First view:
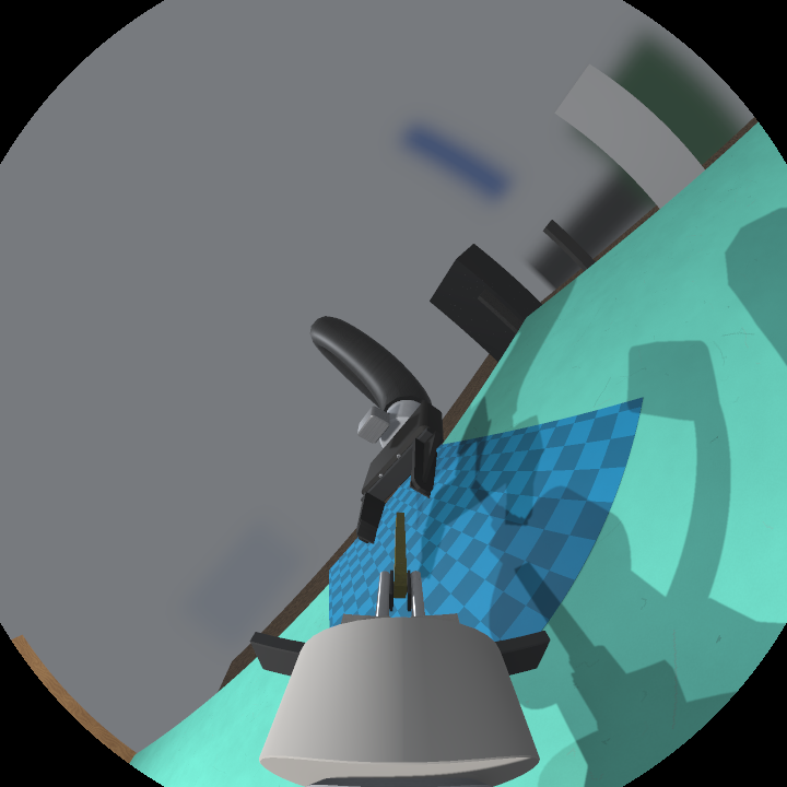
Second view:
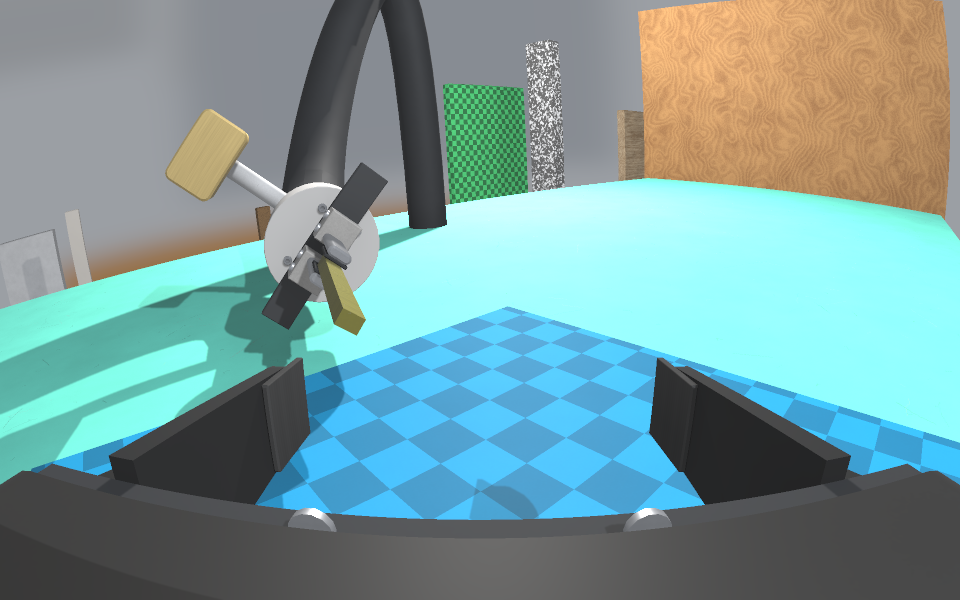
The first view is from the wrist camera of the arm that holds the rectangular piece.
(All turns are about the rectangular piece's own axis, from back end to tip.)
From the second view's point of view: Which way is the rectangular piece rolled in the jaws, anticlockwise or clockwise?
anticlockwise
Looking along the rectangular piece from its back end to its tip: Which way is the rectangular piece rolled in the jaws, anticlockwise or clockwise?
clockwise
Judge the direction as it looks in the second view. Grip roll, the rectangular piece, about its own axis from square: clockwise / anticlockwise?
anticlockwise
